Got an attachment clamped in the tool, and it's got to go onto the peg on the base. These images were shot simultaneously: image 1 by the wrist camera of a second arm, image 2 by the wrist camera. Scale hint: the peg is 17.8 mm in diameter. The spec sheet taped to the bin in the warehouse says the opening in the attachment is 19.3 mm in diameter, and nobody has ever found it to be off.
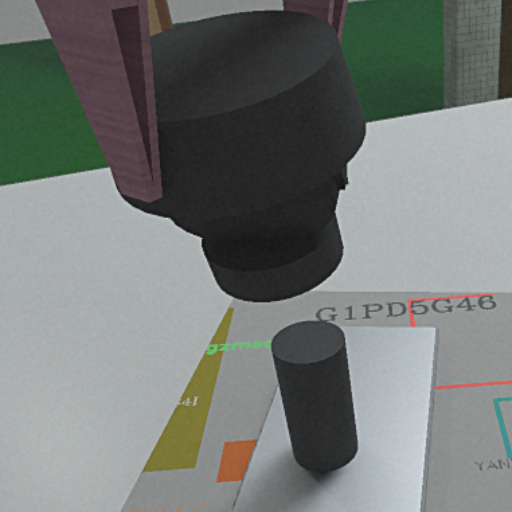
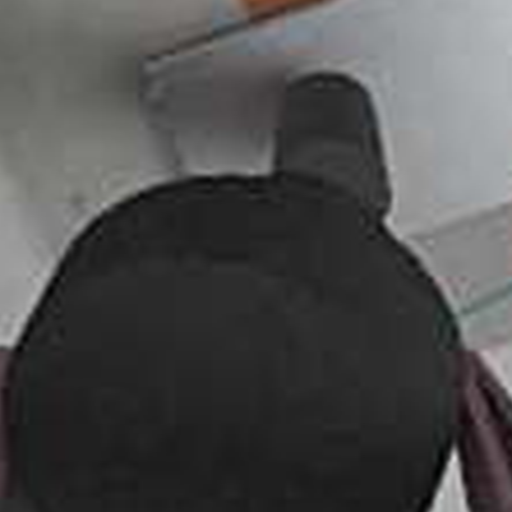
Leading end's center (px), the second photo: (292, 272)
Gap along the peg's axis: 24.7 mm
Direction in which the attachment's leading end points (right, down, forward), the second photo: [0.25, -0.19, 0.95]
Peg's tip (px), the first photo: (308, 341)
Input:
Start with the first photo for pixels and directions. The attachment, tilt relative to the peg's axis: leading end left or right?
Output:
Right
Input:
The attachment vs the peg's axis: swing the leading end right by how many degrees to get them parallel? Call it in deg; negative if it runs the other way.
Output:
-7
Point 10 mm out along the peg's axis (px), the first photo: (302, 305)
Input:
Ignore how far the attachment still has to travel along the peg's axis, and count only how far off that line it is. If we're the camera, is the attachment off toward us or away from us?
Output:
toward us
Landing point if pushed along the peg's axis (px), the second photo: (295, 197)
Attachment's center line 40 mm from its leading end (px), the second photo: (212, 450)
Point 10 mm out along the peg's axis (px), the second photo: (331, 225)
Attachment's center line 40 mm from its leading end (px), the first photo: (216, 70)
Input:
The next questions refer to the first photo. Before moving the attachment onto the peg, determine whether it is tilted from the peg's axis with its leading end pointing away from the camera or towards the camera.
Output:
Away
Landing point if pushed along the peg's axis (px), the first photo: (296, 353)
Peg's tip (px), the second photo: (330, 197)
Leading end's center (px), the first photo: (279, 259)
